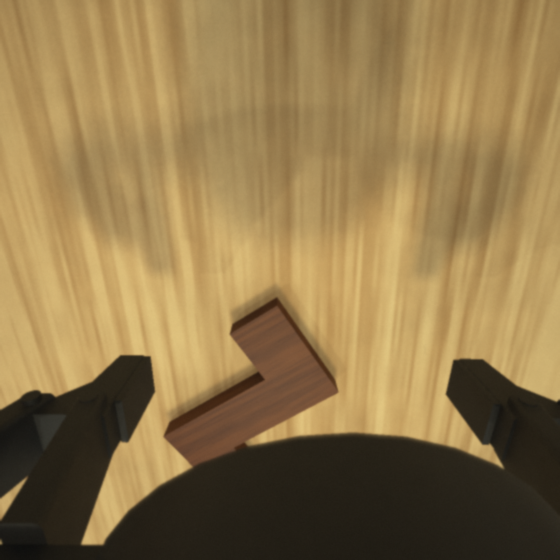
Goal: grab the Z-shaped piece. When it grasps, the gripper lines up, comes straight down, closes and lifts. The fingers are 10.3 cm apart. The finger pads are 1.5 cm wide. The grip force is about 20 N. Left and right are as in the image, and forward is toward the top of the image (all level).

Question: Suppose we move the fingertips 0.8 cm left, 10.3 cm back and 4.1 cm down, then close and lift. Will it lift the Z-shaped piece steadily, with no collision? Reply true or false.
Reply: false
